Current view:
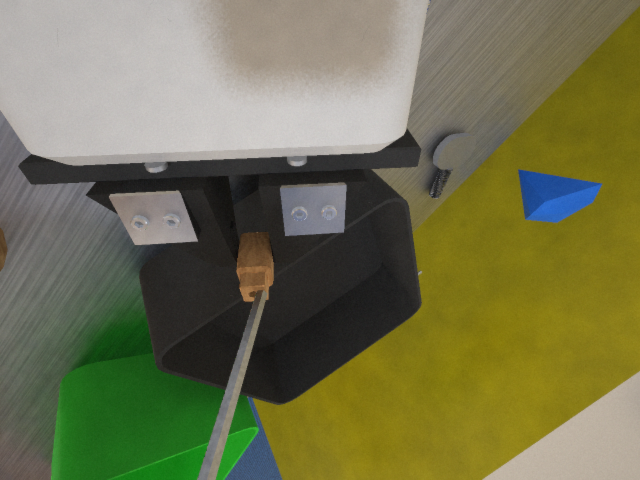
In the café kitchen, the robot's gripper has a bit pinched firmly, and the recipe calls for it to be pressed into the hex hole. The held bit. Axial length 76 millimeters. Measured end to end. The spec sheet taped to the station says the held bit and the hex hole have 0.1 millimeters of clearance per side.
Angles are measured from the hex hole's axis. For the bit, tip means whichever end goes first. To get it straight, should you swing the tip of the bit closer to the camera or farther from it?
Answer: closer
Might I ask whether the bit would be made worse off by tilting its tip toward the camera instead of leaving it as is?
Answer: No
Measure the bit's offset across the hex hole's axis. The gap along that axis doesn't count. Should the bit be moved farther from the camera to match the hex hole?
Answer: Yes
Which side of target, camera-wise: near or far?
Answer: Near.
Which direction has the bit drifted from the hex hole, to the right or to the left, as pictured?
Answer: It has drifted to the right.
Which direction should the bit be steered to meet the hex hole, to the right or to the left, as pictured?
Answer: It should be steered to the left.
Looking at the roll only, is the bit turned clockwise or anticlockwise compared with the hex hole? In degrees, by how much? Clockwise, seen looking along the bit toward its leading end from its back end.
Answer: Hard to tell from this view: probably between 41.0 degrees clockwise and 5.0 degrees clockwise. A closer look or another angle would help.
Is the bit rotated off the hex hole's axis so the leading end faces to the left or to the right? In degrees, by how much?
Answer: 10.9 degrees right
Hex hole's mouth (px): (254, 294)
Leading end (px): (261, 293)
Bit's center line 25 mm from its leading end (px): (241, 362)
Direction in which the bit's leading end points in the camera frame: [0.06, -0.62, 0.78]
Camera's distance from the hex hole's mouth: 11.0 cm
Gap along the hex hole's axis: 1 mm
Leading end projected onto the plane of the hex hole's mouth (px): (262, 291)
